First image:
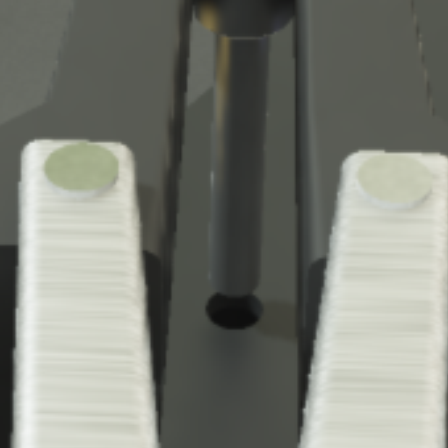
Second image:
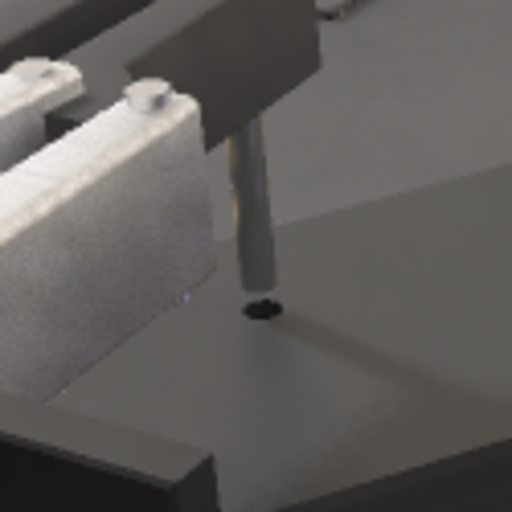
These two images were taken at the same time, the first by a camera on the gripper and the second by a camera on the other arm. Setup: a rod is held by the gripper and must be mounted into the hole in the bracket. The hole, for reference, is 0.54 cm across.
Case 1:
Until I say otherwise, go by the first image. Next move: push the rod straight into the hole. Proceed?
Yes. It's lined up and straight, so push it straight in.
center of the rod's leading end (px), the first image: x=234, y=278
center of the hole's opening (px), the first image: x=234, y=309
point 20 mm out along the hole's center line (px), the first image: x=240, y=136
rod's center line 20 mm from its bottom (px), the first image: x=240, y=102
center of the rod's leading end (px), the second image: x=259, y=284
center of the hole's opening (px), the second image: x=262, y=309
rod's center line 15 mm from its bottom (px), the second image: x=248, y=179
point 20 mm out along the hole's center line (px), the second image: x=248, y=170
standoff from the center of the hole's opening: 3.7 mm
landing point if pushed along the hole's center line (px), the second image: x=262, y=309
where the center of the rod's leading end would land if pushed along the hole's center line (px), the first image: x=233, y=309
